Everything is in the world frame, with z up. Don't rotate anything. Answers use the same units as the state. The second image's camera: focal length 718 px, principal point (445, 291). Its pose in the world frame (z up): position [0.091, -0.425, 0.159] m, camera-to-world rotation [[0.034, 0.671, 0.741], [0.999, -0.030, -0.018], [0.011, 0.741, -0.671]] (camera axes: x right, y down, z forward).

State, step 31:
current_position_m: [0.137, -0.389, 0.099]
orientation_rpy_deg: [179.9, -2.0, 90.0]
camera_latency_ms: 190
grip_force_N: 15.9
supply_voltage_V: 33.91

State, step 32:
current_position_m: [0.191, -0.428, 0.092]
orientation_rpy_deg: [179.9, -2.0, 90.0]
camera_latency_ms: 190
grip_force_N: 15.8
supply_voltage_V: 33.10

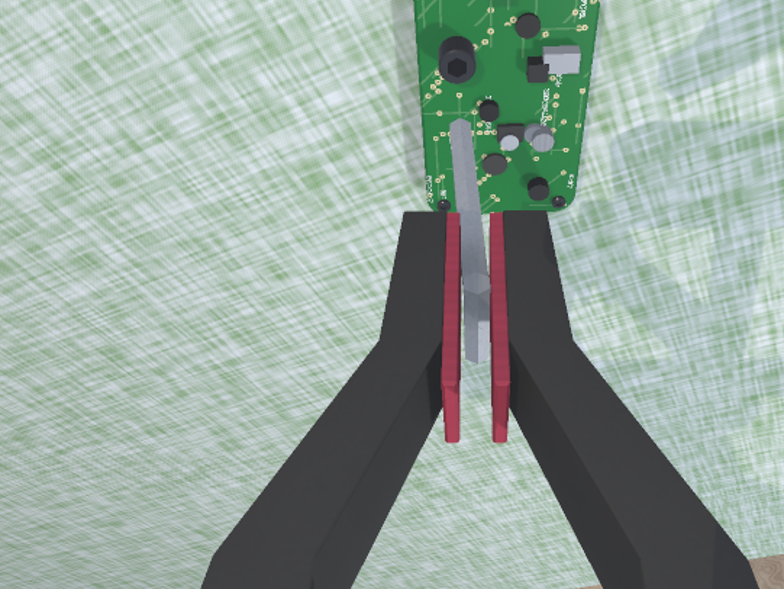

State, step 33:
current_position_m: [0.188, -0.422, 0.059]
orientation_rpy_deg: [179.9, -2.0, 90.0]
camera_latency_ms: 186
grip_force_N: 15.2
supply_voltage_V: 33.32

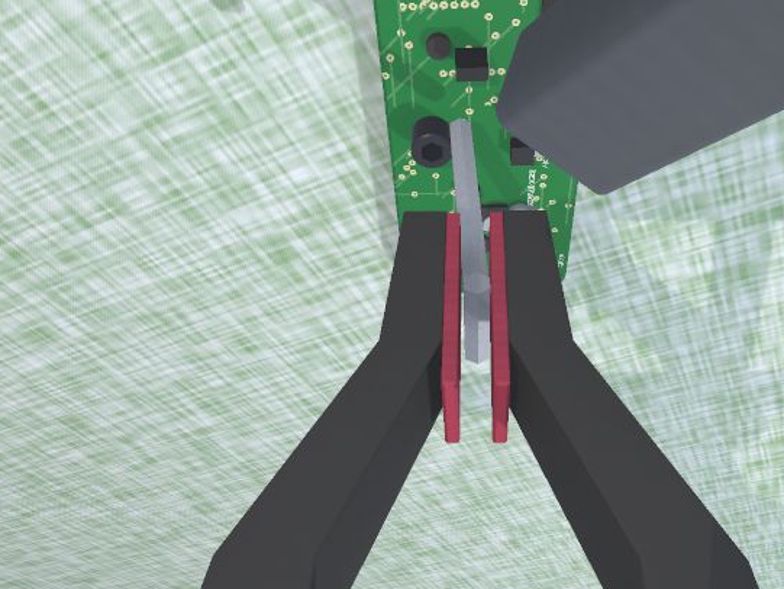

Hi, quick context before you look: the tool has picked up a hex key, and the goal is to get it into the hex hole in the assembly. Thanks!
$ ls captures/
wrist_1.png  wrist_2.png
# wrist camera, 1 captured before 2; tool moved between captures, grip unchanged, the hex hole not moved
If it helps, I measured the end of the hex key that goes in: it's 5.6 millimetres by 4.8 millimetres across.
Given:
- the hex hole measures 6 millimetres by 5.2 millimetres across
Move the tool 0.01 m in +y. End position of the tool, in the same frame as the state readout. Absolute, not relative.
[0.188, -0.412, 0.059]
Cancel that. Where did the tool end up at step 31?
[0.137, -0.389, 0.099]
